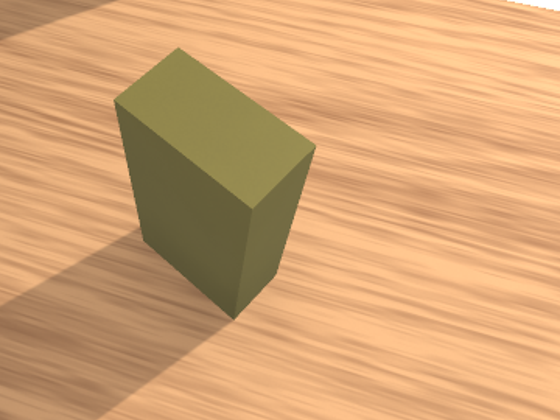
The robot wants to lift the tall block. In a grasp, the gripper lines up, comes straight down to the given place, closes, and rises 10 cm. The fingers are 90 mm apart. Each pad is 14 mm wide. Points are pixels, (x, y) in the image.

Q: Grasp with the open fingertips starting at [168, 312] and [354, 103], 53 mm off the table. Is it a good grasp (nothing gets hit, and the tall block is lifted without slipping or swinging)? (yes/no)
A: yes
